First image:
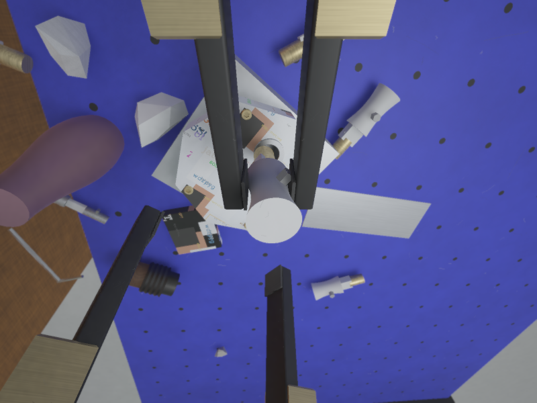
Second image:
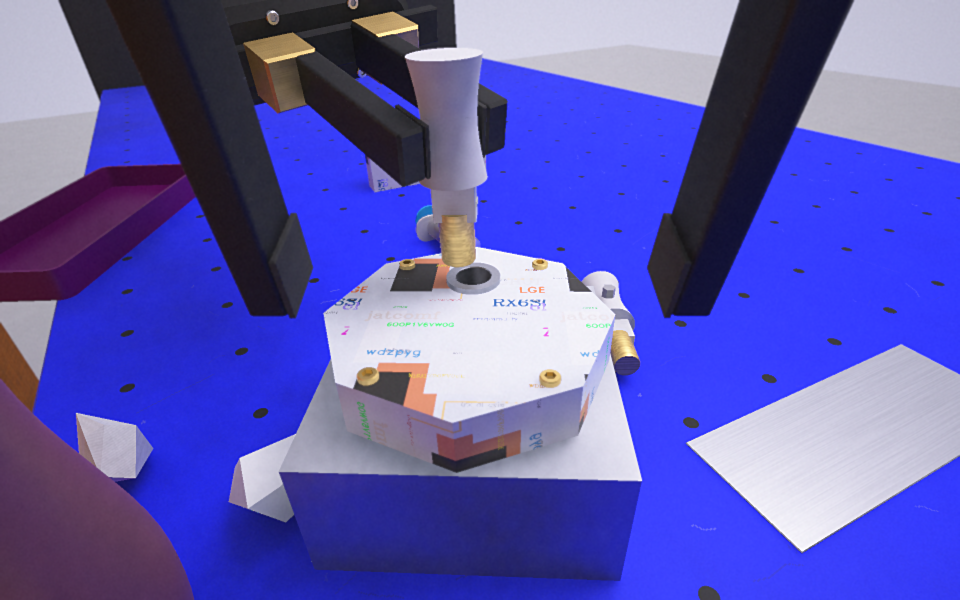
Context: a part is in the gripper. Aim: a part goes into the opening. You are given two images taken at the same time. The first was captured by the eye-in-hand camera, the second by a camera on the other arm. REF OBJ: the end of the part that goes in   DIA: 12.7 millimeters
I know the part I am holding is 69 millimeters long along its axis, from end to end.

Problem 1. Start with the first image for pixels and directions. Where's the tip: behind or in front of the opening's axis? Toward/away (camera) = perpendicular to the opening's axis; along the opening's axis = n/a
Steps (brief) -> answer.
The first image: tip at [263, 155], opening at [269, 154]
The second image: tip at [459, 259], opening at [473, 275]
Let g be the gap along the axis, d the offset away from the first image's camera, and s the offset to the right in the first image
s ≈ -3.6 mm
In the first image it looks -0.5 mm out along the axis: 0.39 g + 0.92 d + 0.02 s = -0.5
In the second image it looks 6.3 mm out along the axis: 0.86 g - 0.34 d + 0.37 s = 6.3
Solving: g = 7.4 mm, d = -3.6 mm
Answer: In front
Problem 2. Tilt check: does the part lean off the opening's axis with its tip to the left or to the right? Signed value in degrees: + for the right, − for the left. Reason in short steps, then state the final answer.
Tip at [263, 155]
50 mm back along its center line: [270, 196]
If it were straight, that would be at [272, 196]
The difference has a component of 2.2 px to the left
At about 2.14 px/mm, that's 2.2 / 2.14 = 1.0 mm
Its rear end leans asin(1.0 / 50) = 1° that way, so its tip points to the right
Answer: 1
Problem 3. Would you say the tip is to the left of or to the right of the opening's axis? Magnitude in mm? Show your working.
Tip at [263, 155], opening at [269, 154]
Gap along the axis ≈ 7.4 mm
Pushed straight in, it lands at [262, 150]
Its miss has a component of 5.4 px to the left
Scale that way ≈ 1.51 px/mm
Offset = 5.4 / 1.51 = 3.6 mm
Answer: Left, 3.6 mm
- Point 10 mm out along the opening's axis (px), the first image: [270, 160]
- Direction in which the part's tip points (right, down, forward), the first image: [-0.07, -0.54, 0.84]
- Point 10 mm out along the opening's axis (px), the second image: [472, 251]
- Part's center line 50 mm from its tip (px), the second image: [448, 120]
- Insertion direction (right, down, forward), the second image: [0.03, 0.84, 0.54]
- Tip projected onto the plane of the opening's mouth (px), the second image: [460, 276]
